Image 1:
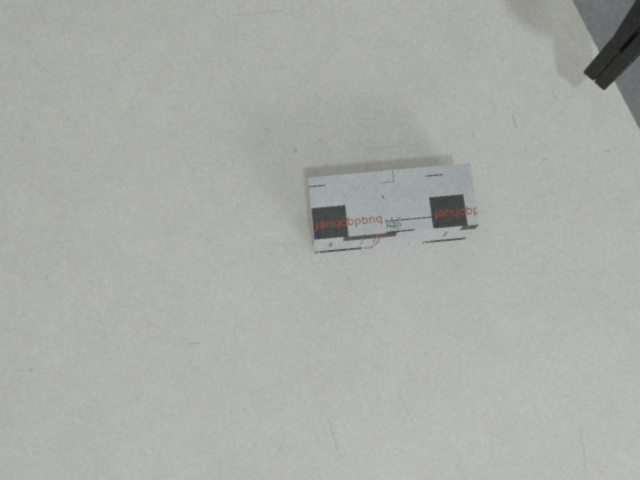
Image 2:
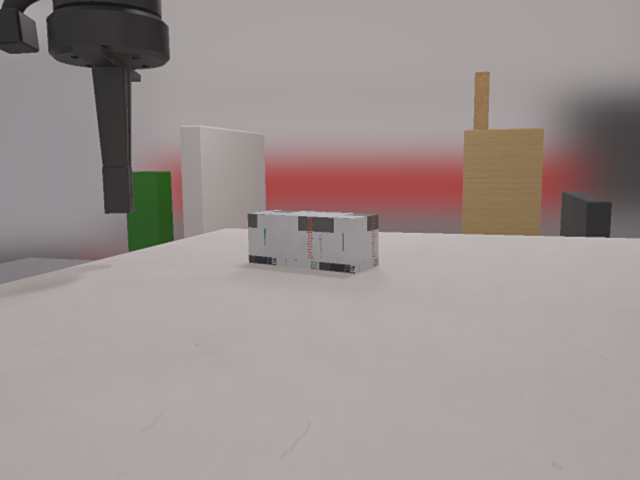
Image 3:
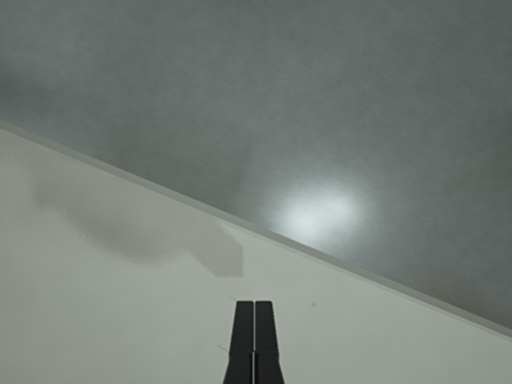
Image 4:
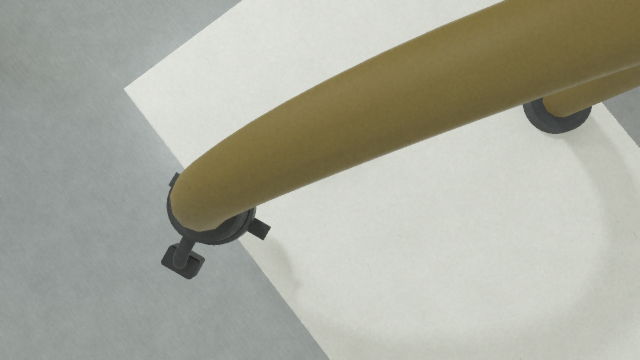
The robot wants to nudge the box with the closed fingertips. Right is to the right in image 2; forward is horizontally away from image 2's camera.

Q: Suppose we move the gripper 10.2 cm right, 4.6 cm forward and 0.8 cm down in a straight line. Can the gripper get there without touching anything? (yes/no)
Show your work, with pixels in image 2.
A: Path of the gripper's tip: (119, 212) to (262, 216)
Height above the table: 3.8 cm to 3.0 cm
Nothing is in the way.
Answer: yes
